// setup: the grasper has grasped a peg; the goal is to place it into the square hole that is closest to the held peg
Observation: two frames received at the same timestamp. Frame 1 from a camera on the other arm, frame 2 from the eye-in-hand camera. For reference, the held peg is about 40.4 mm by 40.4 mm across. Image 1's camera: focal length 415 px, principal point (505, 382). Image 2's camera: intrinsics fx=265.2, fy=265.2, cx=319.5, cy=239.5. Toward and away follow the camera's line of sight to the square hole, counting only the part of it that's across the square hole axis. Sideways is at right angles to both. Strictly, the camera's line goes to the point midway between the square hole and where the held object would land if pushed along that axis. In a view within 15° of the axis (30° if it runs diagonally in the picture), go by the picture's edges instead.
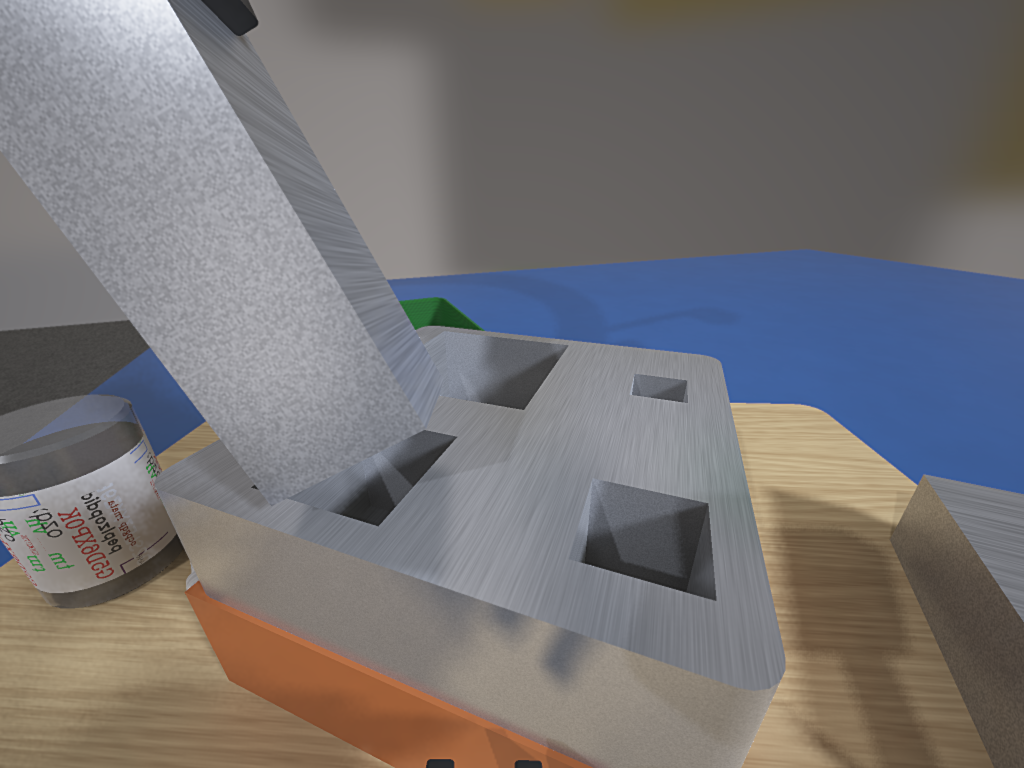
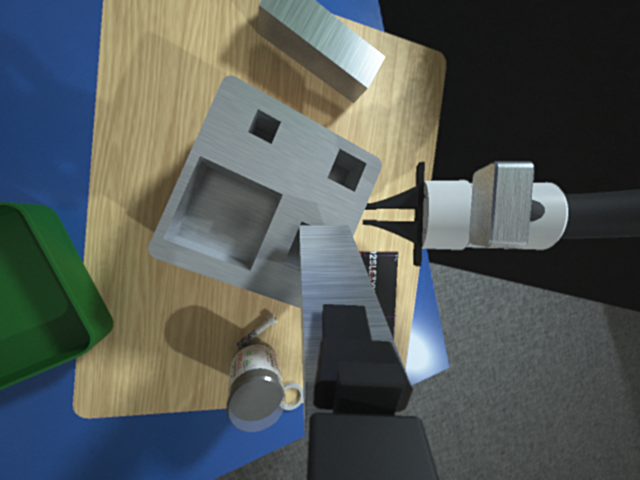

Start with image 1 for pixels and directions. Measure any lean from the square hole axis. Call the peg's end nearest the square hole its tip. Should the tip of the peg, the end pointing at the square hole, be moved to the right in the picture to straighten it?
No
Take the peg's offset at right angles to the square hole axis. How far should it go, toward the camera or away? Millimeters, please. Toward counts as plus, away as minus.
-7.1 mm
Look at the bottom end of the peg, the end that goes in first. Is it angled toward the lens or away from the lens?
toward
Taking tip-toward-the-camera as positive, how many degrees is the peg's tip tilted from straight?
18.4 degrees
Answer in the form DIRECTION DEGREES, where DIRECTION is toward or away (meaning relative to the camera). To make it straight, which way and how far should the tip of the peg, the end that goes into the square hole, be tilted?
away 18.4
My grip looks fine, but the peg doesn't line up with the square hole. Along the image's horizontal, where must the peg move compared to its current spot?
To the left of it.
